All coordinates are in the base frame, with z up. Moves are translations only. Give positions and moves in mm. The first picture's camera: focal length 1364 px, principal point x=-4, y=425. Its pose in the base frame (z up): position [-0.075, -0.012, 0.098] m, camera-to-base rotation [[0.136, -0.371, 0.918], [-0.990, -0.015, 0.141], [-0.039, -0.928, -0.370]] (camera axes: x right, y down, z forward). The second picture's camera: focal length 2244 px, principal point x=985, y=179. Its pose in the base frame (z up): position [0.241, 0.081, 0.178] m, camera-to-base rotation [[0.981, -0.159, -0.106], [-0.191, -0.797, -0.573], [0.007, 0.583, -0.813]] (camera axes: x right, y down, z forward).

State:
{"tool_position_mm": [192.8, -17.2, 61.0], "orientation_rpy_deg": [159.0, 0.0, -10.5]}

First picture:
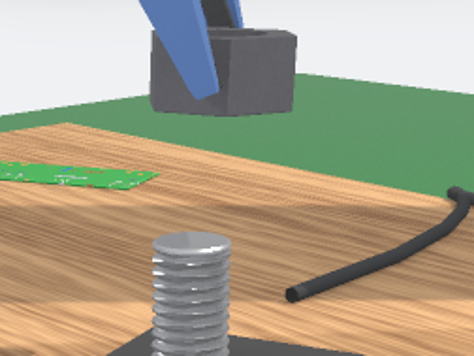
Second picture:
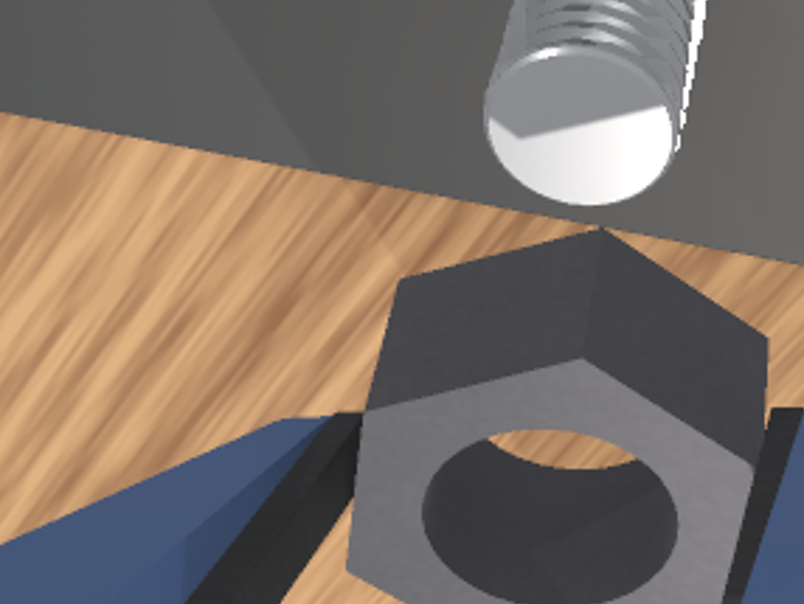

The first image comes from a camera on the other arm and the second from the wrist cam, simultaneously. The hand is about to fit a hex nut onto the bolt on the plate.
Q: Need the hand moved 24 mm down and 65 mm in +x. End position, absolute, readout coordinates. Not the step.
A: [257.8, -17.2, 37.0]
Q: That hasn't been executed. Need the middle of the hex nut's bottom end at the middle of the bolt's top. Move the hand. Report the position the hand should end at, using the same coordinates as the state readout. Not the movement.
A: [191.1, -12.5, 35.4]
